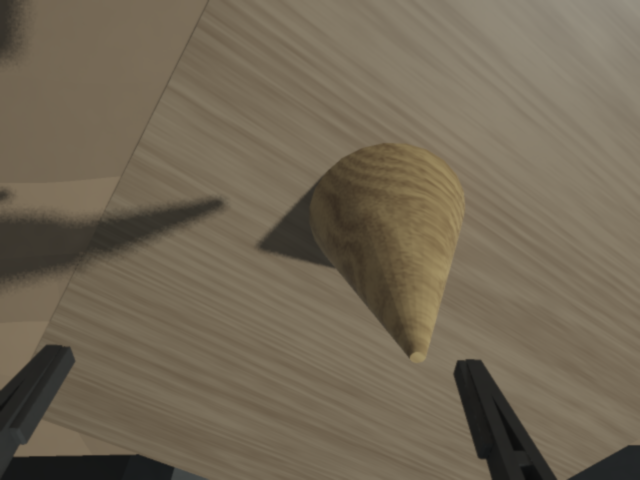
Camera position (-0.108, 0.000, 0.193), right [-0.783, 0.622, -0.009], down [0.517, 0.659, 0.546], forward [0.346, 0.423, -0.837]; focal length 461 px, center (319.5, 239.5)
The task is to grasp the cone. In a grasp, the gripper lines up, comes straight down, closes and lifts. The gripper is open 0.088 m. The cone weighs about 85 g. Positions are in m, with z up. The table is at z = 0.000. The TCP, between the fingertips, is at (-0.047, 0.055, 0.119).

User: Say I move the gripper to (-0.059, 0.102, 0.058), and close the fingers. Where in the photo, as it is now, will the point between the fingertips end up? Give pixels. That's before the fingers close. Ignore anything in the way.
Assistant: (389, 288)

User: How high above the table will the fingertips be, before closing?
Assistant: 0.058 m

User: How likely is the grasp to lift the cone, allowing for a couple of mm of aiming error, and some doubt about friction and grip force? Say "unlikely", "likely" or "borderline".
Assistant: likely
